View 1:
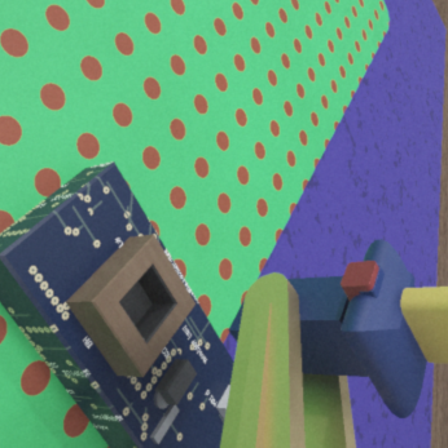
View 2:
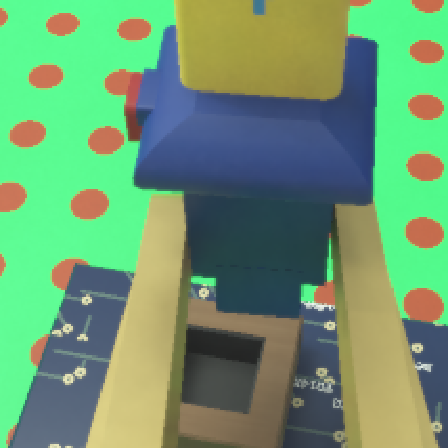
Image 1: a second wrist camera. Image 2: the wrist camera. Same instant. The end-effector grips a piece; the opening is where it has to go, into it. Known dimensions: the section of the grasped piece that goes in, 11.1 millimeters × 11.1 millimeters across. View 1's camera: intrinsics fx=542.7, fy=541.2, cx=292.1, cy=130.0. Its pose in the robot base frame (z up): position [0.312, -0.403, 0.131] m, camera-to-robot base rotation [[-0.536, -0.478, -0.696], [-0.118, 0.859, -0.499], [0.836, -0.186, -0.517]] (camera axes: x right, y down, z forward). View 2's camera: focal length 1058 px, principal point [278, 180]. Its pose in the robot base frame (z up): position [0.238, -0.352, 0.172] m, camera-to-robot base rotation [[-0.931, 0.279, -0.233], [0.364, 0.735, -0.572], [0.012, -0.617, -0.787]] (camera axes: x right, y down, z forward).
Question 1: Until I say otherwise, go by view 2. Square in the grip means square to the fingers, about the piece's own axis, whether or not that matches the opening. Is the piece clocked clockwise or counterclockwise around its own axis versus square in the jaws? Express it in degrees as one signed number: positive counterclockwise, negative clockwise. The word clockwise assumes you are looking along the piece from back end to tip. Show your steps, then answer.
Across its tip, its midline runs from [223, 278] to [300, 284]
Square in the fingers, that would run from [223, 282] to [300, 281]
So it's rolled about 5° clockwise
=> -5

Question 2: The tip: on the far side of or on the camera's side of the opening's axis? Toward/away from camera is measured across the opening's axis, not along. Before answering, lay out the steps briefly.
View 2: tip at [262, 281], opening at [215, 367]
View 1: tip at [249, 325], opening at [149, 302]
Let g be the gap along the axis, d the offset away from view 2's camera, and s the offset to the right in view 2
s ≈ 7.3 mm
In view 2 it looks 10.8 mm out along the axis: 0.47 g + 0.88 d - 0.04 s = 10.8
In view 1 it looks 22.0 mm out along the axis: 0.68 g + 0.41 d + 0.61 s = 22.0
Solving: g = 26.9 mm, d = -1.7 mm
=> camera's side

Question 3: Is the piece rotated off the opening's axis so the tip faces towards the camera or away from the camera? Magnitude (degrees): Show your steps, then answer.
If it were straight, the piece would be seen about 33° from end-on
It's seen about 33° from end-on
Its back end leans 33 - 33 = 0°
=> 0 degrees

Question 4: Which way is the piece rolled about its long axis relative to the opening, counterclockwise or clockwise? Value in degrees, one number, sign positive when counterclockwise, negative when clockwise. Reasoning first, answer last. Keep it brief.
Across its tip, its midline runs from [223, 278] to [300, 284]
Matched to the opening, that would run from [223, 275] to [300, 288]
So it's rolled about 6° counterclockwise
=> +6

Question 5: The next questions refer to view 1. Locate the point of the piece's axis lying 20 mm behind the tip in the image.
[325, 325]

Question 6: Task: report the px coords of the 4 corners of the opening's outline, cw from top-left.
[152, 265], [175, 303], [146, 341], [121, 302]

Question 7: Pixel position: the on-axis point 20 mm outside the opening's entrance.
[211, 300]

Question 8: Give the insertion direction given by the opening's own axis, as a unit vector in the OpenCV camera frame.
[-0.84, 0.19, 0.52]

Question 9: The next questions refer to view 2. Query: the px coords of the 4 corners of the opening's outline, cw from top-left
[185, 326], [262, 339], [246, 411], [165, 397]

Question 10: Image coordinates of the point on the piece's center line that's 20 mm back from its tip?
[262, 191]

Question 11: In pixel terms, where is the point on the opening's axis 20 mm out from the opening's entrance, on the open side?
[210, 299]

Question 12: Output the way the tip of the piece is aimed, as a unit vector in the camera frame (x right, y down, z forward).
[-0.01, 0.62, 0.79]

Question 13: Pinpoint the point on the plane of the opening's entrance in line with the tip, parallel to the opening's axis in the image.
[262, 376]

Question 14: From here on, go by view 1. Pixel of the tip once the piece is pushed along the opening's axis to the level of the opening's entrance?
[163, 325]

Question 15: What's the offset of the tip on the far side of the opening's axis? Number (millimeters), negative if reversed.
+5.1

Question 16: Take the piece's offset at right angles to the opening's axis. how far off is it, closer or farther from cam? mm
farther, 5.1 mm
